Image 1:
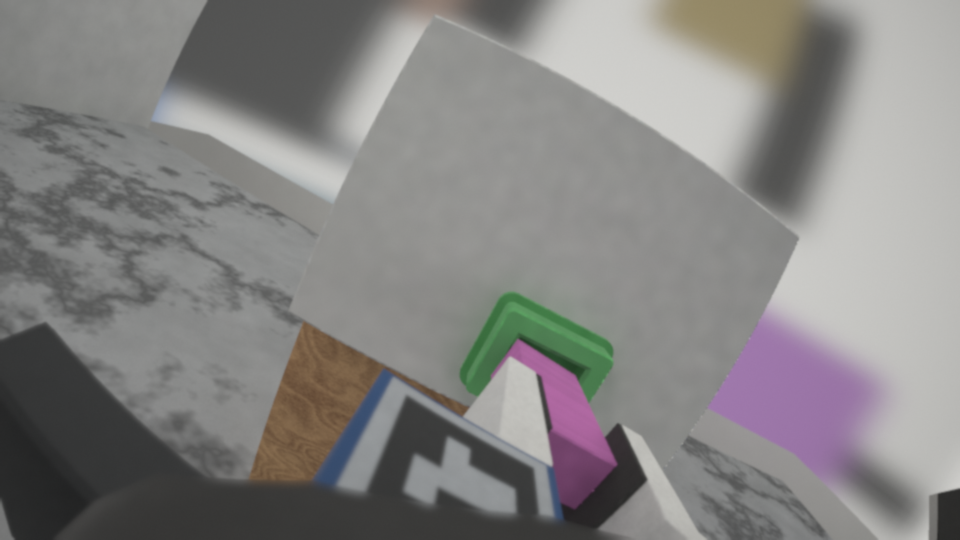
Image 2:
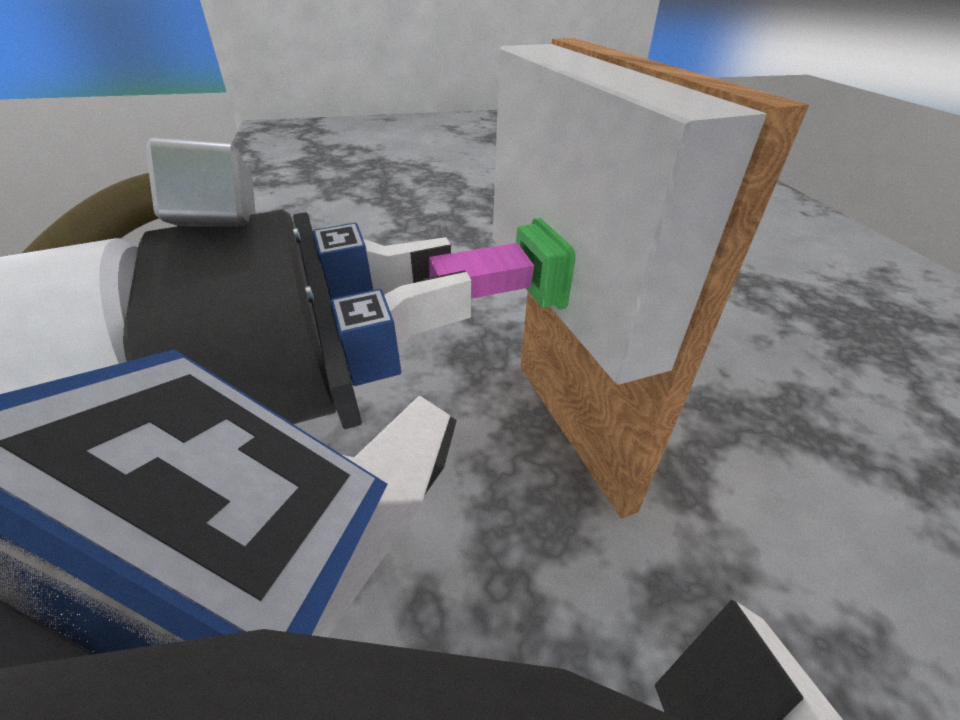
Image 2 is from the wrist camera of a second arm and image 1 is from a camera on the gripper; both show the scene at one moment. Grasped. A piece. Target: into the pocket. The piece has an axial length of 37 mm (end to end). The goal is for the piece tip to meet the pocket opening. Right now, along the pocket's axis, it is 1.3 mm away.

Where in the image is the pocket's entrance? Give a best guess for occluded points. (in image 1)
(540, 376)
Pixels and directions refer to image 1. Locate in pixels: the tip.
(533, 375)
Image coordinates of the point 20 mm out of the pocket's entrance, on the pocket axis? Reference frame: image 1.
(552, 417)
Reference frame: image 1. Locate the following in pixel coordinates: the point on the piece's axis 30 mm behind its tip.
(550, 444)
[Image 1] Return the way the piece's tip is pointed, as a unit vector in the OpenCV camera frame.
[0.02, -0.16, 0.99]
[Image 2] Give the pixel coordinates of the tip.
(524, 264)
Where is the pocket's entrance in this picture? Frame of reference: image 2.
(529, 266)
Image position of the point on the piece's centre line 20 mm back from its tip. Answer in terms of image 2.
(477, 273)
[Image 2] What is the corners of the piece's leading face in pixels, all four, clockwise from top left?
(517, 242), (534, 265), (531, 287), (515, 264)
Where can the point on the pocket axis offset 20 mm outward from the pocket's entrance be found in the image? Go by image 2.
(482, 275)
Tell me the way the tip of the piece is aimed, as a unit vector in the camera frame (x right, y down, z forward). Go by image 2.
[0.94, -0.22, 0.28]
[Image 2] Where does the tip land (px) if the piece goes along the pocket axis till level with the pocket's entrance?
(527, 264)
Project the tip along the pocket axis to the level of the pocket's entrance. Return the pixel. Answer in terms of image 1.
(533, 373)
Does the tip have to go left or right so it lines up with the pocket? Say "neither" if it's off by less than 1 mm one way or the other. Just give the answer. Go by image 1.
Right
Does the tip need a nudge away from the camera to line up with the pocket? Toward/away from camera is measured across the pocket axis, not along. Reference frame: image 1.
Yes
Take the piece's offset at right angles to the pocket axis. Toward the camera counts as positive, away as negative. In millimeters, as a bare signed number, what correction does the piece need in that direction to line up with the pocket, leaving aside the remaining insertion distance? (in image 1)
-1.5
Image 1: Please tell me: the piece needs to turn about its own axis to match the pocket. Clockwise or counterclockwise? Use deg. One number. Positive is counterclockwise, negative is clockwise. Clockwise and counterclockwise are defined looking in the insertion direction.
+6
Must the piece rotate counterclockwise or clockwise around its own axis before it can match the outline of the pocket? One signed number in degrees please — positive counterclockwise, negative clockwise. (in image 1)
+6
